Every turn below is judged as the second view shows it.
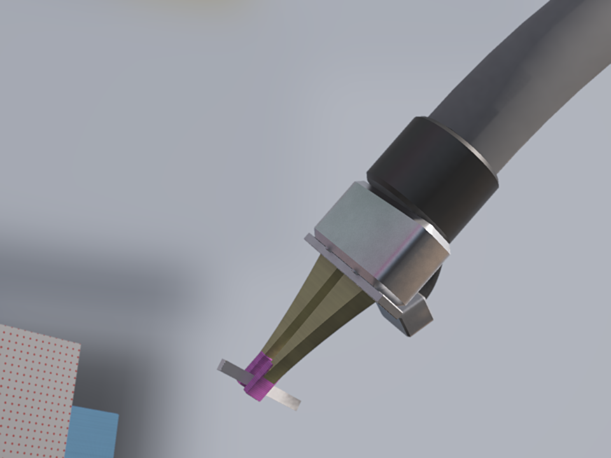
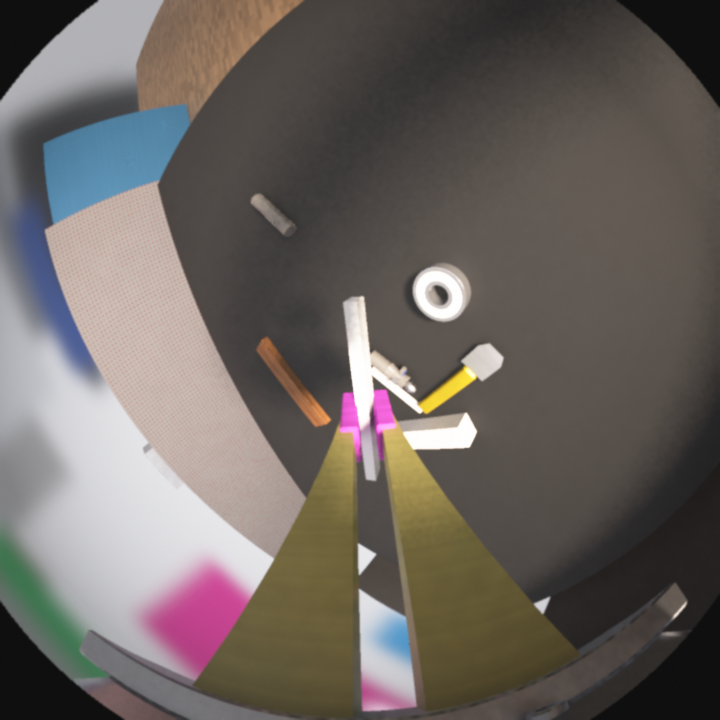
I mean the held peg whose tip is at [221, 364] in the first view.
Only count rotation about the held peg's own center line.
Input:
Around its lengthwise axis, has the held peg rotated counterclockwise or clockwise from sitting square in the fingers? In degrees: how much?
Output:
clockwise, 17.9°
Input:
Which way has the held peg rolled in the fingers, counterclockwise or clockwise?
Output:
clockwise
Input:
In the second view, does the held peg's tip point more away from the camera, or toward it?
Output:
away
